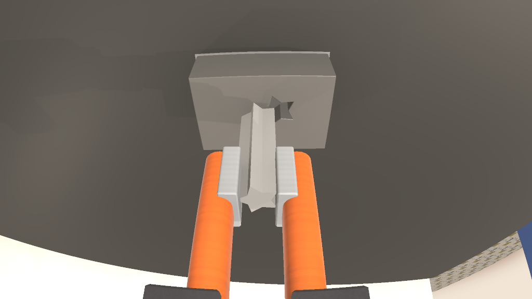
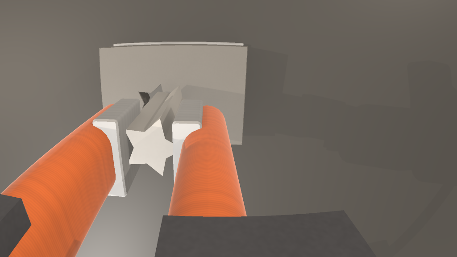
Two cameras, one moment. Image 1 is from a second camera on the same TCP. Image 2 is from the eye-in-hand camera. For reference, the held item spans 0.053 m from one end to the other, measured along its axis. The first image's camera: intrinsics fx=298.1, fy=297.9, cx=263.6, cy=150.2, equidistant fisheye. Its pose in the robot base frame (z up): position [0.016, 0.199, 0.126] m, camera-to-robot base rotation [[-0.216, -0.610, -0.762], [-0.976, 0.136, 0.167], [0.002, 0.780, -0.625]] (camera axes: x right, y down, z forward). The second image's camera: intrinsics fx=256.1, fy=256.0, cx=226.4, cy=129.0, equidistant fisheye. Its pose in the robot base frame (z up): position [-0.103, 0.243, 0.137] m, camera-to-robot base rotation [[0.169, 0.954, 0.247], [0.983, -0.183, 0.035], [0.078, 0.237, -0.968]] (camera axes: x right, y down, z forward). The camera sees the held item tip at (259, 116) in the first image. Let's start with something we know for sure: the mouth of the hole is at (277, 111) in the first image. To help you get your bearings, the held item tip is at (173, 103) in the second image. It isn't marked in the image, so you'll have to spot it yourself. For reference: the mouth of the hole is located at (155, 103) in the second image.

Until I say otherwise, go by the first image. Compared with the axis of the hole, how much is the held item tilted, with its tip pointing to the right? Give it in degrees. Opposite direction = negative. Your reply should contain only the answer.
0.0

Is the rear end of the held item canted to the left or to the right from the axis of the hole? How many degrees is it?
0.0 degrees

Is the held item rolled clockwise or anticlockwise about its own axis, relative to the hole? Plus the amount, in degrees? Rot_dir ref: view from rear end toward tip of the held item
clockwise, 1.0 degrees

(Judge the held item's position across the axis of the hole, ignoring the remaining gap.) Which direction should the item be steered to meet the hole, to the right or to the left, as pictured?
It should be steered to the right.

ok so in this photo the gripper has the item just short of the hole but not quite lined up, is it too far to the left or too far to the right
too far to the left
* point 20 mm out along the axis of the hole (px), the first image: (279, 136)
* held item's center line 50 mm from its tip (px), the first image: (258, 194)
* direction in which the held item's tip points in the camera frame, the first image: [0.00, -0.71, 0.70]
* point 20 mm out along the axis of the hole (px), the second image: (146, 115)
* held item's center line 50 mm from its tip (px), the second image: (152, 144)
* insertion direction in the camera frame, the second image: [-0.07, -0.34, 0.94]
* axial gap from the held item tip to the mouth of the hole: 3 mm
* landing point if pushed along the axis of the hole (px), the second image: (174, 101)
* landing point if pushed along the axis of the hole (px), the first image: (259, 112)

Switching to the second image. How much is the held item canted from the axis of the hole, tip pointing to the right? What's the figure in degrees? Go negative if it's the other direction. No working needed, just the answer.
0.0

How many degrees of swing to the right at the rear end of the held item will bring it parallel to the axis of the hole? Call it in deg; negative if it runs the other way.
0.0

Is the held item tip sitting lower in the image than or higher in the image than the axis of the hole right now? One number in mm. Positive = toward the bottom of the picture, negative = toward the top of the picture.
-1
